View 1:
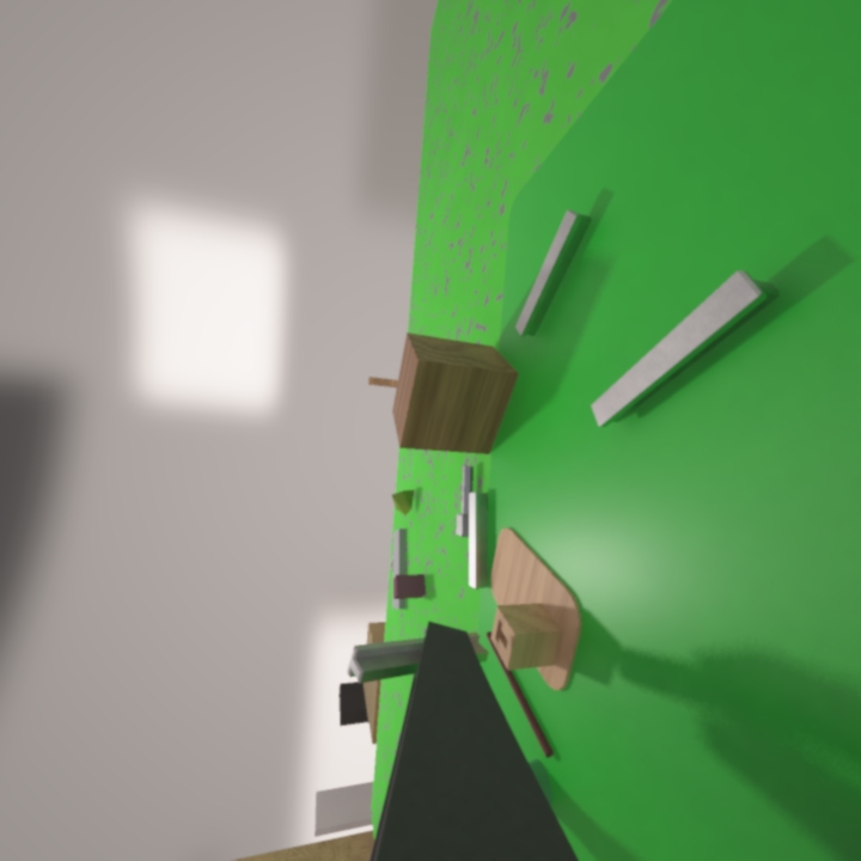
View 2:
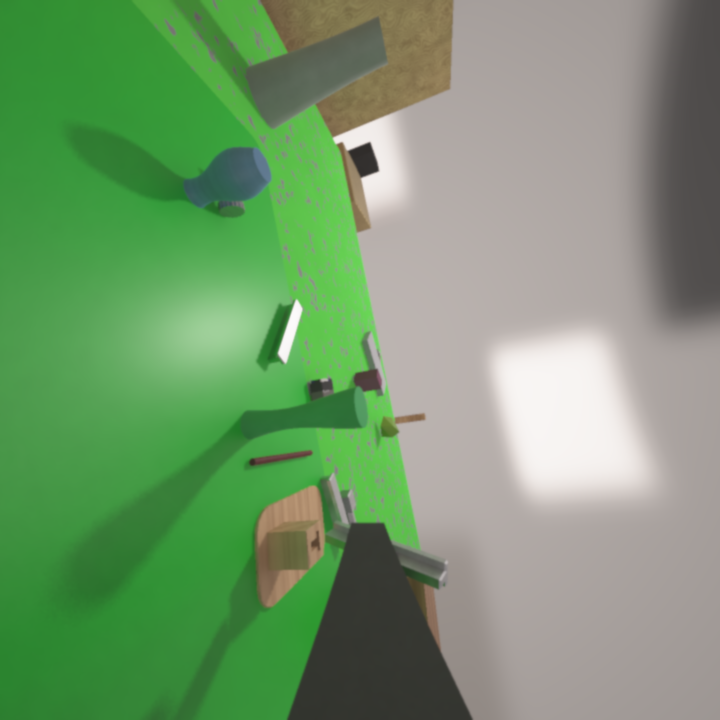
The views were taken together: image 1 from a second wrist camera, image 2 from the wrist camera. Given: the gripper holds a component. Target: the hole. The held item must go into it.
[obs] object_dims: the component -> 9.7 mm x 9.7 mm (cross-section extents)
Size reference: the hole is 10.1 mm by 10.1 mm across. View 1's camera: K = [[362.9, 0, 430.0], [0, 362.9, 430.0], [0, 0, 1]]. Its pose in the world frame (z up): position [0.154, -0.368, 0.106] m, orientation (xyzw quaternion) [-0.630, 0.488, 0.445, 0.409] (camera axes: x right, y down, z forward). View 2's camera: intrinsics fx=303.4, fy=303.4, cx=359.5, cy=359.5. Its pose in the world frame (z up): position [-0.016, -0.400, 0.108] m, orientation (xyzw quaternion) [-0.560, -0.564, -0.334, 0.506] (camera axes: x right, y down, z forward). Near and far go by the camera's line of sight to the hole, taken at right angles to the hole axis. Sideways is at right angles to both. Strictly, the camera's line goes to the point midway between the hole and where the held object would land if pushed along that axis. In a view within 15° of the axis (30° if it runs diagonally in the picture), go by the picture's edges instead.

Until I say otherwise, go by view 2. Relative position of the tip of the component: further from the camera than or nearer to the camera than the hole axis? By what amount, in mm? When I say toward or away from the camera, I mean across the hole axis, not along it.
Nearer, 2 mm
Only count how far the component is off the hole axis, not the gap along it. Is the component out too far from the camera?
No
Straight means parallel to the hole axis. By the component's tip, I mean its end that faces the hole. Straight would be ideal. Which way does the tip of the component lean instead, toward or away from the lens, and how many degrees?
Away from the lens, 12°
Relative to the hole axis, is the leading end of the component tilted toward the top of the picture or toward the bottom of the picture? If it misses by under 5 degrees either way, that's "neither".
Up
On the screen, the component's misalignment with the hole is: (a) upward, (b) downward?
(a) upward
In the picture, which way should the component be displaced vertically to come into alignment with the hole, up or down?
Down
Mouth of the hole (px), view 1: (501, 636)
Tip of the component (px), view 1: (481, 649)
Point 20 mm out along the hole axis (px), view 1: (459, 640)
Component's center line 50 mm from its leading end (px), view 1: (380, 664)
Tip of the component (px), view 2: (330, 533)
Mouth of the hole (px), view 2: (315, 543)
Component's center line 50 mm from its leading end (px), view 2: (420, 569)
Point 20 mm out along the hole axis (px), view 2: (351, 542)
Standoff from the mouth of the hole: 9 mm
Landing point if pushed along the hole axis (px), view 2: (313, 534)
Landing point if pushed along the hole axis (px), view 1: (501, 647)
